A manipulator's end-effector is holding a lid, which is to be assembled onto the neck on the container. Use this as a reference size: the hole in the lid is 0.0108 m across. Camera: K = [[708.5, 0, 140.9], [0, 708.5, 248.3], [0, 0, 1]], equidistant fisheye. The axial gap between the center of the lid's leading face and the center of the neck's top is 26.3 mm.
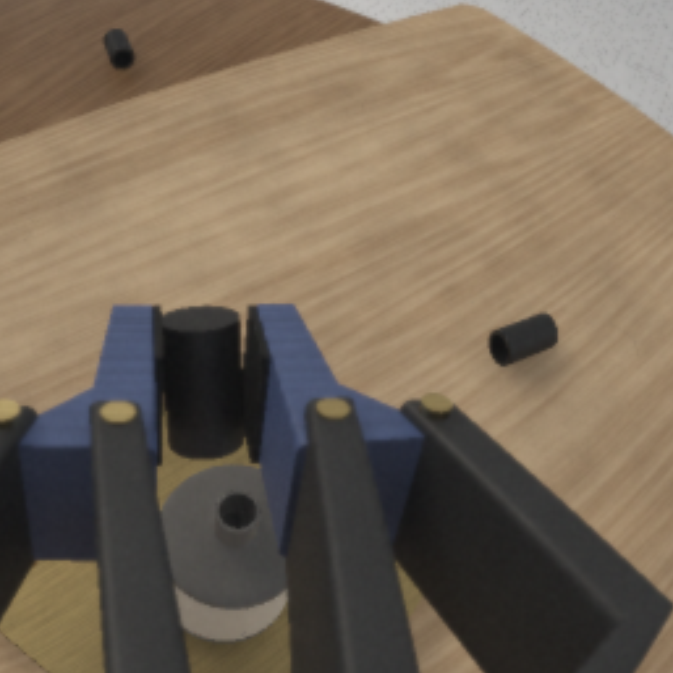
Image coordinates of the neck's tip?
[238, 510]
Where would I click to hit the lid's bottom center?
[206, 442]
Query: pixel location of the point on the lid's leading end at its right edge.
[244, 441]
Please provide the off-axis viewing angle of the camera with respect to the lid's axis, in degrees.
61.8°
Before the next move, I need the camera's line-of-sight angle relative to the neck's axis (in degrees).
23.4°
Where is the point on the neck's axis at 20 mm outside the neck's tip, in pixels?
[245, 471]
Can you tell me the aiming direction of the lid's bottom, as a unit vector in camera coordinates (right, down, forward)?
[0.08, 0.97, 0.21]
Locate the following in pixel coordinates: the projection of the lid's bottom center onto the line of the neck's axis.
[247, 456]
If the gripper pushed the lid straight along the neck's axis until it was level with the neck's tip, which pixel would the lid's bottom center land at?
[202, 498]
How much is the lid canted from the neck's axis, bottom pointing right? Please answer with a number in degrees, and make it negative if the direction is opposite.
7.5
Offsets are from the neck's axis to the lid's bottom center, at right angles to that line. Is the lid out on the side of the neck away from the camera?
Yes
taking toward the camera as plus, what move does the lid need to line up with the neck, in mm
+2 mm
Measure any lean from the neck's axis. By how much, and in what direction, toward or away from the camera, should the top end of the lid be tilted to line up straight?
32.7° toward the camera
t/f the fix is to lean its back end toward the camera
true
